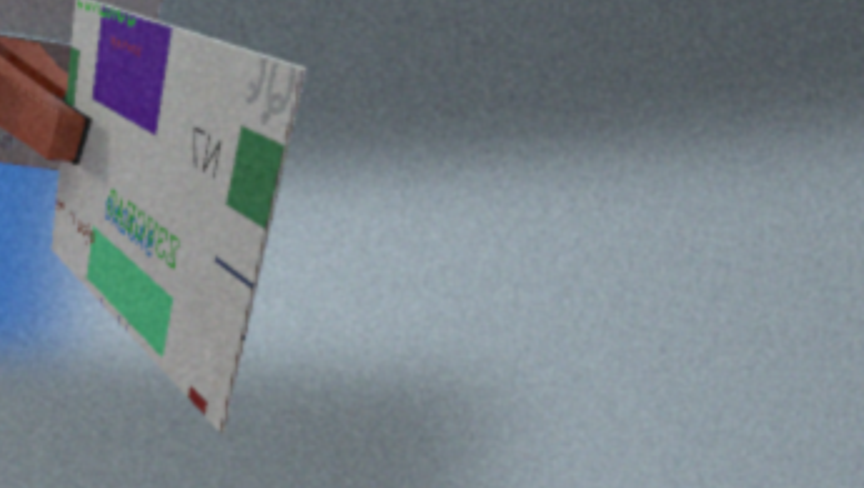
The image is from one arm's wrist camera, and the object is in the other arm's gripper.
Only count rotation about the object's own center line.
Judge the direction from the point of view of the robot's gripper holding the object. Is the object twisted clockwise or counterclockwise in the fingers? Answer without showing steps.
Clockwise
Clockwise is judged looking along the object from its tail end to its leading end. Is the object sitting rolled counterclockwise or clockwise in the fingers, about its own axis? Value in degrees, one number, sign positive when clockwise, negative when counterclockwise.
11
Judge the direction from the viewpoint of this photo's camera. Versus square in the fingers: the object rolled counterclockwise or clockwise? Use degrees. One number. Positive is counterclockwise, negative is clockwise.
11
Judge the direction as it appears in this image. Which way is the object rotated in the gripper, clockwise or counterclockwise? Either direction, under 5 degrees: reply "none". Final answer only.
Counterclockwise
